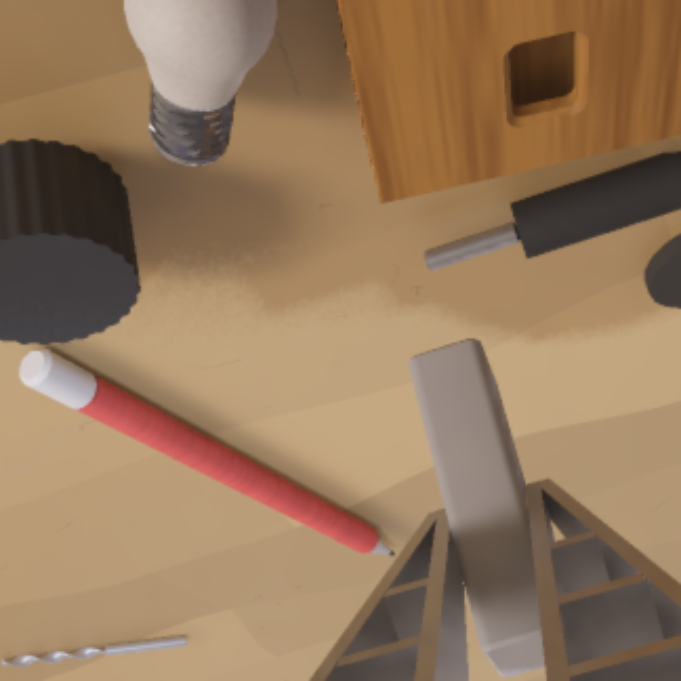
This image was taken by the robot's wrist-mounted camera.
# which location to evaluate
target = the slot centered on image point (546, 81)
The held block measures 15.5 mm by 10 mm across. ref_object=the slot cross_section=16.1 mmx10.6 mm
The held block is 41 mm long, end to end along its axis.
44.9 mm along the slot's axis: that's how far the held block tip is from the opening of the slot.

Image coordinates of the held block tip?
(453, 370)
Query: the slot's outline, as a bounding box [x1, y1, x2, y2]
[510, 34, 581, 124]
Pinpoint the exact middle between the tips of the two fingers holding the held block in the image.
(493, 509)
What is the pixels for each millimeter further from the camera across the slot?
4.5
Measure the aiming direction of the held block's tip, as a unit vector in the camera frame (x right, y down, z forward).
[-0.23, -0.89, 0.39]
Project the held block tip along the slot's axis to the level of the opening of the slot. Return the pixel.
(388, 116)
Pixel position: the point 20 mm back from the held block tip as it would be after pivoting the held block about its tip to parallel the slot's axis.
(486, 501)
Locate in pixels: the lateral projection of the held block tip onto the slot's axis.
(627, 331)
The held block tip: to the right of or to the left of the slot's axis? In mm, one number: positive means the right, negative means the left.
-24.1
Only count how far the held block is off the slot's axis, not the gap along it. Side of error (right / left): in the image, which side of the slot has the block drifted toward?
Left
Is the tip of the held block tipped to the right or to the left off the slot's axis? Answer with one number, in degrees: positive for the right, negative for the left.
-1
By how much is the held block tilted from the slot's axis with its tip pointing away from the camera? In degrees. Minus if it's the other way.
-1
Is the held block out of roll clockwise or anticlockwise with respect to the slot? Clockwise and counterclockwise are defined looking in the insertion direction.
anticlockwise
